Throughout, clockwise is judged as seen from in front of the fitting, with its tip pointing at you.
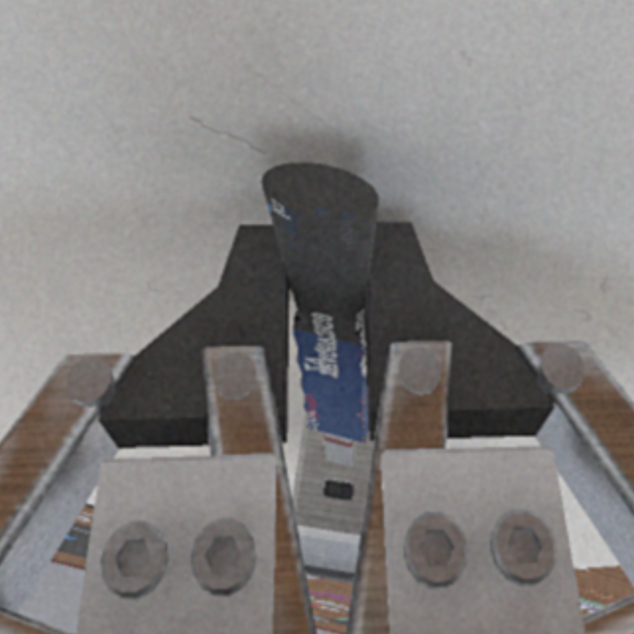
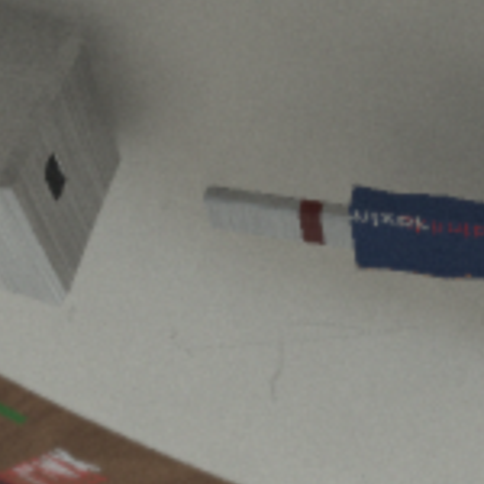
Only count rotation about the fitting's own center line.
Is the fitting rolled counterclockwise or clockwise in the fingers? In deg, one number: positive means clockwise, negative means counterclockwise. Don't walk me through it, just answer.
-17
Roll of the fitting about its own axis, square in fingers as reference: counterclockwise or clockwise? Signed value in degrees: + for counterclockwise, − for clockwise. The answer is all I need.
17
